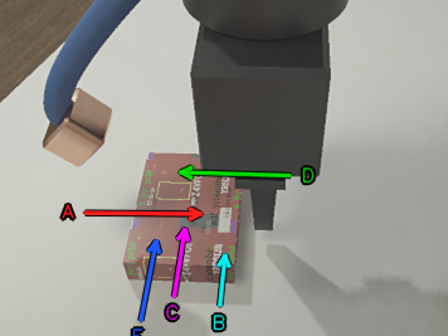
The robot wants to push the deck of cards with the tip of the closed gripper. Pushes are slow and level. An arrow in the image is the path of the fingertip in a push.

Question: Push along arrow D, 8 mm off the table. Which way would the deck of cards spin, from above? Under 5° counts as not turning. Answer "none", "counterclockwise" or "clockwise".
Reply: counterclockwise
